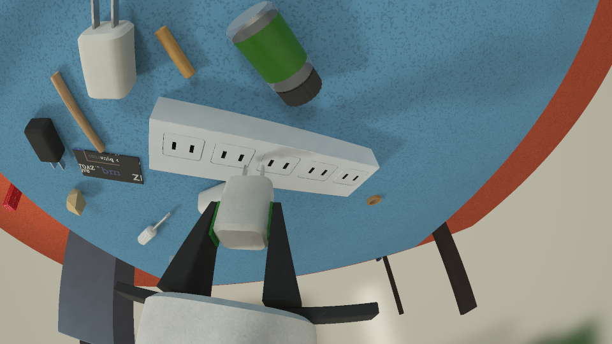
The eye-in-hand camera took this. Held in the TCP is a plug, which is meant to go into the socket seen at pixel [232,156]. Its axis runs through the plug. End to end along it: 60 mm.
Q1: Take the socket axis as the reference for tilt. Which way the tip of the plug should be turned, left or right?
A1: It should be turned to the left.
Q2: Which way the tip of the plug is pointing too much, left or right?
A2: It points too much to the right.
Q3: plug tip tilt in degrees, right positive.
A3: 11
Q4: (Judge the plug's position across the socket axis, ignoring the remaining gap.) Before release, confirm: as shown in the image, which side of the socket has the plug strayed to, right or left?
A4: Right
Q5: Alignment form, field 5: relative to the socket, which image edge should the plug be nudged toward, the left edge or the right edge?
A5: Left edge
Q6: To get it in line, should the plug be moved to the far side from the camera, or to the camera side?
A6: To the camera side, 6.3 mm.
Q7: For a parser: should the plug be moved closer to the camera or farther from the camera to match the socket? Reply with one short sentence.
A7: It should be moved closer to the camera.
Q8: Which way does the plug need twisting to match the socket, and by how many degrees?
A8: Clockwise, 27°
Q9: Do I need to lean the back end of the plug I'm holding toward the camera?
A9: No.
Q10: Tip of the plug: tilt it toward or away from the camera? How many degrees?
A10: Toward, 10°
